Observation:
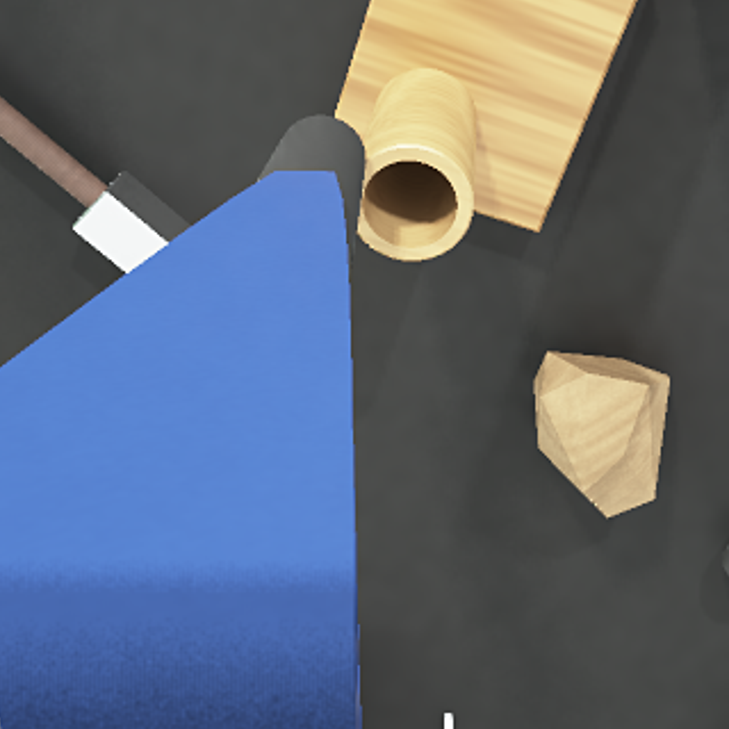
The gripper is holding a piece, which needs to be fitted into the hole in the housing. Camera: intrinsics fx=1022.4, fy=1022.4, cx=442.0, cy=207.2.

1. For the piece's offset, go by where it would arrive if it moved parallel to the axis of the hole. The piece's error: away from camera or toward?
Toward the camera.

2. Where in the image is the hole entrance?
(409, 205)

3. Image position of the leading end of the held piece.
(322, 156)

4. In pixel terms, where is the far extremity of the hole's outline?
(397, 246)

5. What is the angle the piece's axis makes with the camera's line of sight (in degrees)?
21.8°
